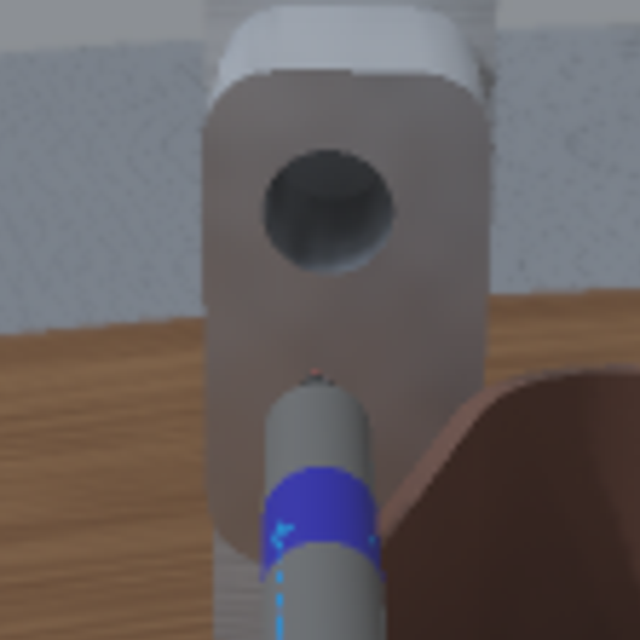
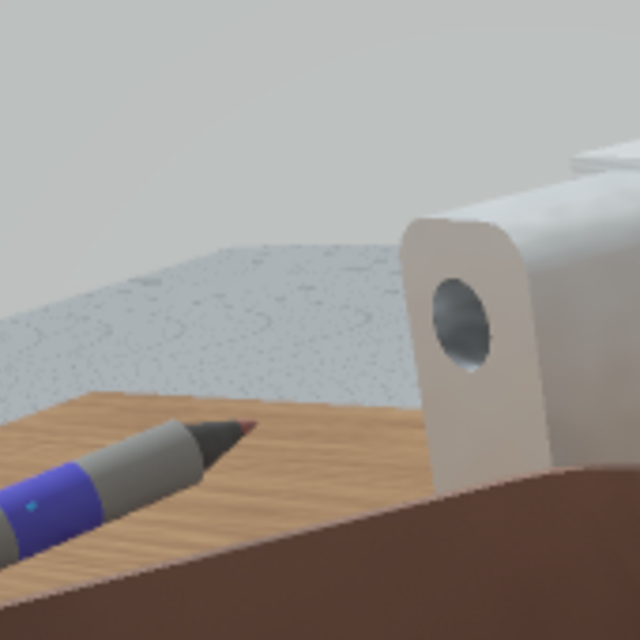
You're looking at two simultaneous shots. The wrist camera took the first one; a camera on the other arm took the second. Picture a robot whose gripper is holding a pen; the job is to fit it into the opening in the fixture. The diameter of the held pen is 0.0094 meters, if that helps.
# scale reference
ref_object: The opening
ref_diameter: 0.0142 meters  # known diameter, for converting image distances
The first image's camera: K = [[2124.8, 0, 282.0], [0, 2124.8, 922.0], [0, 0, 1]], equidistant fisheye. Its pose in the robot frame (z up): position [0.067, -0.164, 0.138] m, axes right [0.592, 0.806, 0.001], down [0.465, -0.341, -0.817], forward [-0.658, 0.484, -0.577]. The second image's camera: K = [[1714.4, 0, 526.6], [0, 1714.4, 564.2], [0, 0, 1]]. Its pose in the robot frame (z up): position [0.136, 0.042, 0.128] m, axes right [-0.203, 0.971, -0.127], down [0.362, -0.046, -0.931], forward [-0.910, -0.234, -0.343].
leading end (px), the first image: x=316, y=374
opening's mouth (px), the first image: x=328, y=212
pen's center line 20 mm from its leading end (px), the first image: x=319, y=473
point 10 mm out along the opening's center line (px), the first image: x=326, y=238
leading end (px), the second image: x=255, y=422
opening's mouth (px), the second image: x=460, y=324
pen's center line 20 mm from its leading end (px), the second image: x=133, y=474
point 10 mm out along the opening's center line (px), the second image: x=407, y=340
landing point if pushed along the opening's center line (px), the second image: x=463, y=357
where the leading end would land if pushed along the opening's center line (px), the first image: x=323, y=257

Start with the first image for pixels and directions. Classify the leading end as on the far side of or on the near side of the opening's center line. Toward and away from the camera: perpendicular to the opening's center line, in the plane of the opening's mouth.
far side

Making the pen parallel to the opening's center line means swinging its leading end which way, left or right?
right

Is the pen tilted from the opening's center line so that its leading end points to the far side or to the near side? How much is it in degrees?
4° to the near side

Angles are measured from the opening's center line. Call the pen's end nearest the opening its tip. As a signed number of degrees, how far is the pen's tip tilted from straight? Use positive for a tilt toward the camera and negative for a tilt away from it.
+4°
